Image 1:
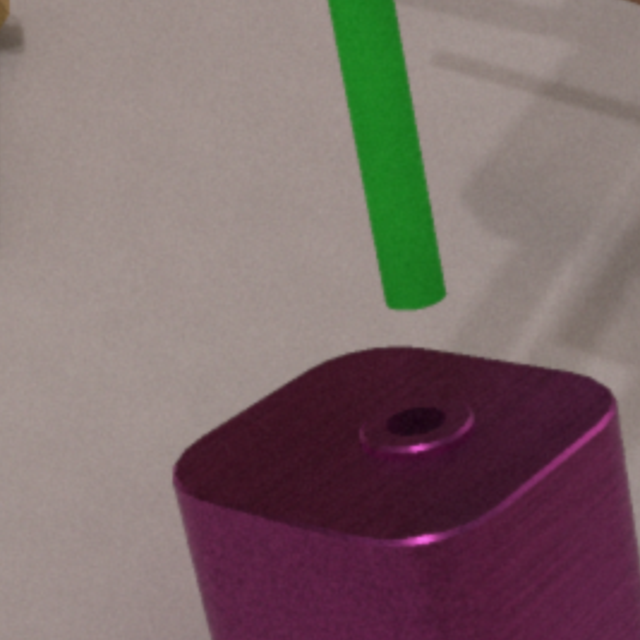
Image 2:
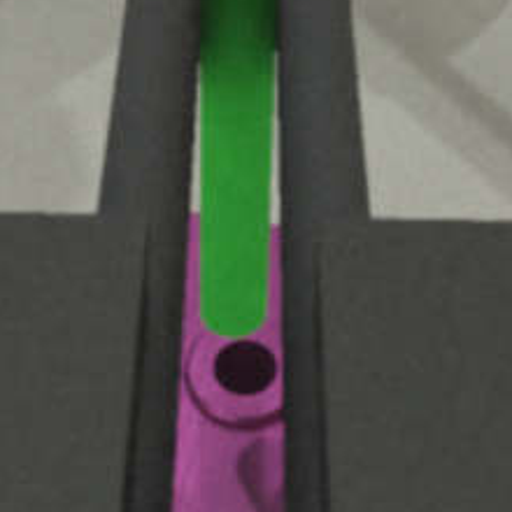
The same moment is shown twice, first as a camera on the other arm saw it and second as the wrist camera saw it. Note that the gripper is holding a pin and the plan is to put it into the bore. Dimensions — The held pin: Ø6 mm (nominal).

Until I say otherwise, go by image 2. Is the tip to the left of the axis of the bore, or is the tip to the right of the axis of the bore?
Left
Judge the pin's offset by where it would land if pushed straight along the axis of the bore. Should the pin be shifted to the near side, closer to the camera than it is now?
No
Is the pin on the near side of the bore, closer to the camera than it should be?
Yes
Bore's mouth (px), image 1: (415, 421)
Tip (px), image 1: (416, 298)
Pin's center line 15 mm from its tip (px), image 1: (389, 152)
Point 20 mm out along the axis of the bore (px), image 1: (380, 232)
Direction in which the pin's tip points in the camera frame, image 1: [0.19, 0.93, 0.31]
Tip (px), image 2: (233, 309)
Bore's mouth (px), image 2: (245, 367)
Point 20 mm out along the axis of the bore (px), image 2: (248, 234)
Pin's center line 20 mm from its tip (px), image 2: (236, 163)
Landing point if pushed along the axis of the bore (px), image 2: (231, 388)
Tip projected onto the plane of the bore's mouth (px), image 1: (436, 411)
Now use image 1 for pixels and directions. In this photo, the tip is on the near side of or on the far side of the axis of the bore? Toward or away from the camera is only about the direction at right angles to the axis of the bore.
Far side
